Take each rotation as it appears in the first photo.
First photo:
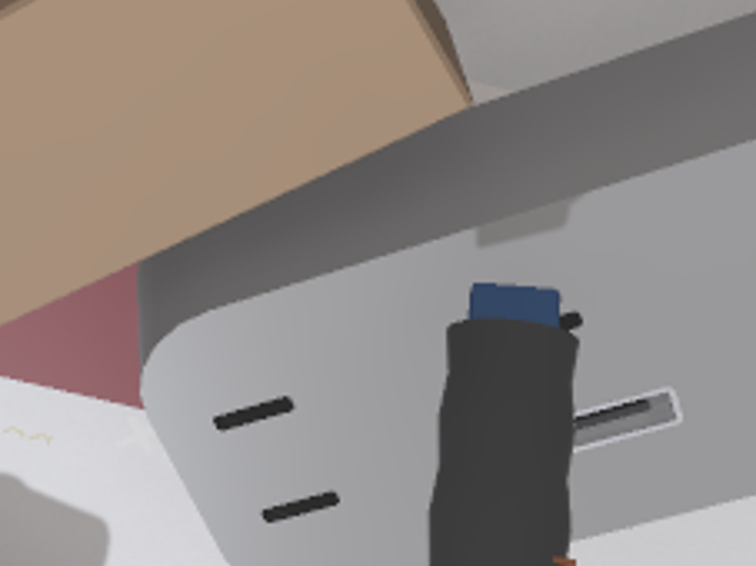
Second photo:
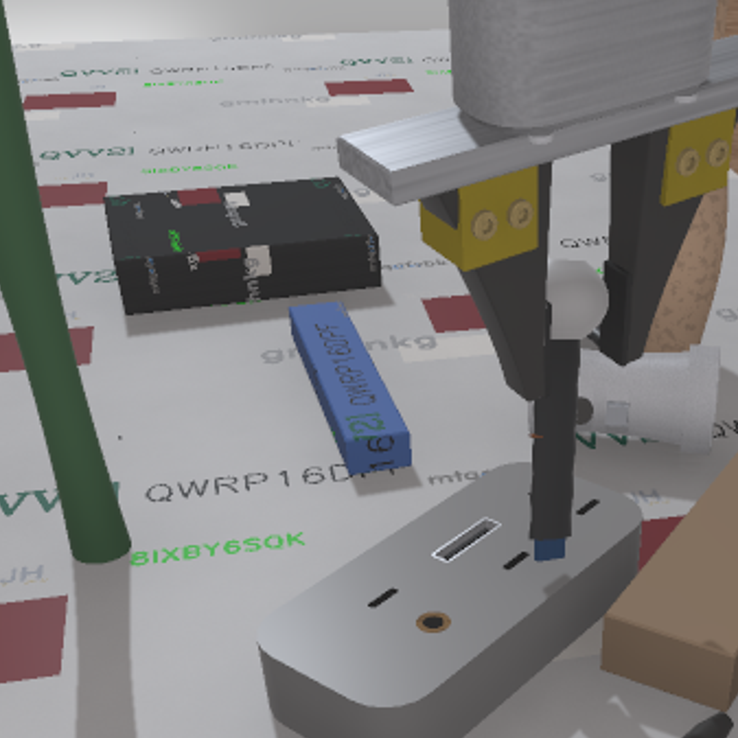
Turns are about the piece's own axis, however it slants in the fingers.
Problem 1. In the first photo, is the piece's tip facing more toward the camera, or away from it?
Away
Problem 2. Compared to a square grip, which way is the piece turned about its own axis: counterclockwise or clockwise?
Counterclockwise
